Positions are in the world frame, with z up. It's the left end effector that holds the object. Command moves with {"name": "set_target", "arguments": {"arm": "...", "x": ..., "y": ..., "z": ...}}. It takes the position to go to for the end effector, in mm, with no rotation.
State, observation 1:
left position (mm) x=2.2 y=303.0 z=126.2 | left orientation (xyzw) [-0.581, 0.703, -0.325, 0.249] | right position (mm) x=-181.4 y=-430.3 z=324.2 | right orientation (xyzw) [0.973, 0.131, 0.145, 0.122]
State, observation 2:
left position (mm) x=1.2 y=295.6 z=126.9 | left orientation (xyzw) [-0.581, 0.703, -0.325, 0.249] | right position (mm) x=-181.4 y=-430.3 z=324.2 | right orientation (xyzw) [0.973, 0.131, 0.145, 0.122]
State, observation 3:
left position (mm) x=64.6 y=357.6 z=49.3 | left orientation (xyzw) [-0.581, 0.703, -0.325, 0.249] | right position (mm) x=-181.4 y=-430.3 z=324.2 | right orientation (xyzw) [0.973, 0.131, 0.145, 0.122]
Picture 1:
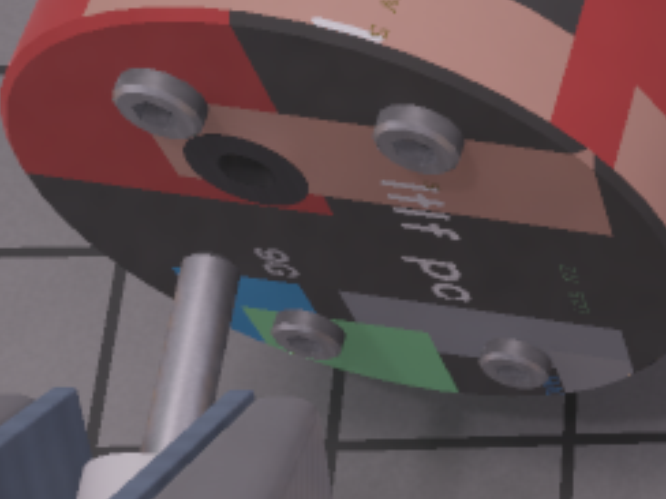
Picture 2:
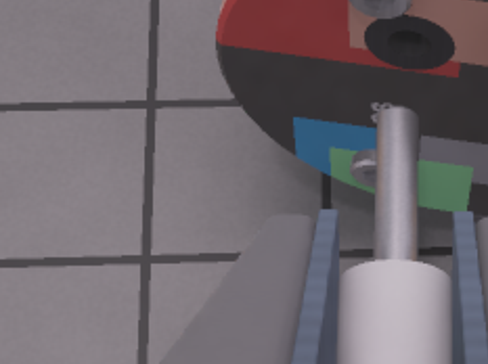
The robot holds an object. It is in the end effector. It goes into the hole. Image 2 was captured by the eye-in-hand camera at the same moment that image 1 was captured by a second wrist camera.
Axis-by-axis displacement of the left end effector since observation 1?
x=62.4 y=54.6 z=-76.9

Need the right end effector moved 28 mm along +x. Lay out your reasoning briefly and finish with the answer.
Now at x=-181.4 y=-430.3 z=324.2
Move by x=28.0 y=0.0 z=0.0
x: -181.4 + 28.0 = -153.4
y: -430.3 + 0.0 = -430.3
z: 324.2 + 0.0 = 324.2
So: {"name": "set_target", "arguments": {"arm": "right", "x": -153.4, "y": -430.3, "z": 324.2}}
